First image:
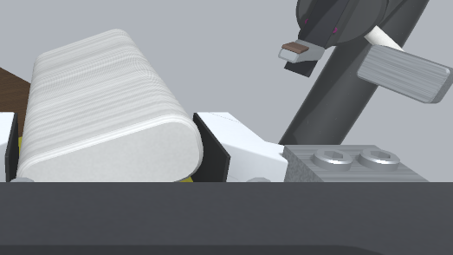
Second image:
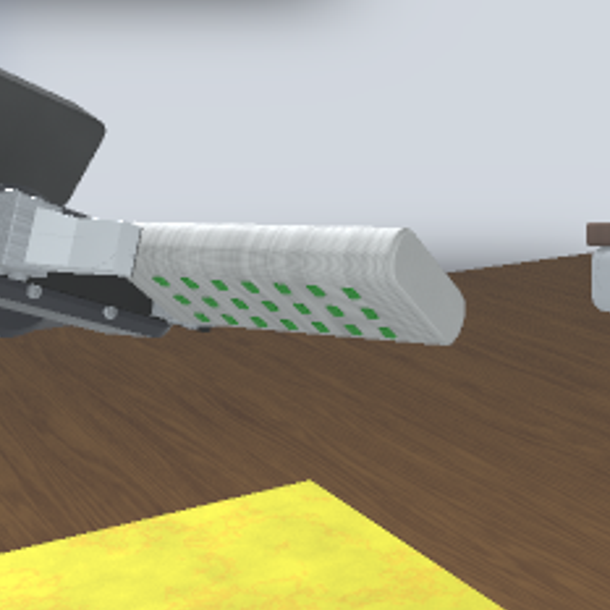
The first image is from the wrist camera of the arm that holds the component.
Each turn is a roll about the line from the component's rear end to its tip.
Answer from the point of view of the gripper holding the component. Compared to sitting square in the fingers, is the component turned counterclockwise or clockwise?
counterclockwise
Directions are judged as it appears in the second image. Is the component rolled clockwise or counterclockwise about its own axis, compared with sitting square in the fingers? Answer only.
clockwise
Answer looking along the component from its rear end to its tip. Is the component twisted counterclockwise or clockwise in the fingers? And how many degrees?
counterclockwise, 19 degrees
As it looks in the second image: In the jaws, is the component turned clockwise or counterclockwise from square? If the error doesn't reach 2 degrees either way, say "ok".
clockwise
